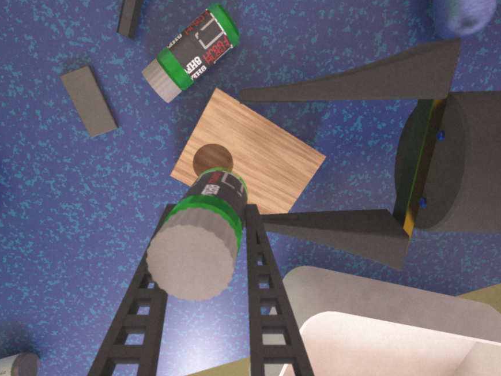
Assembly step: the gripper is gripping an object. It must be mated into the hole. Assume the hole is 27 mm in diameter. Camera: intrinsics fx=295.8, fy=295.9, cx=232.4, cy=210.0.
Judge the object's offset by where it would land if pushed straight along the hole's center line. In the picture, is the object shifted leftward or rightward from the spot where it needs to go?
It's shifted rightward.
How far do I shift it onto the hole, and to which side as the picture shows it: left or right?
3.7 mm to the left
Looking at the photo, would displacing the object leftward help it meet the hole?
Yes
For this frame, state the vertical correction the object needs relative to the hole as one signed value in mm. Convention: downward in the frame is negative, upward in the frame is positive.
-1.5 mm
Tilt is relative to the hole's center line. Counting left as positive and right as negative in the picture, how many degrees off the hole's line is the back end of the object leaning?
9.3°
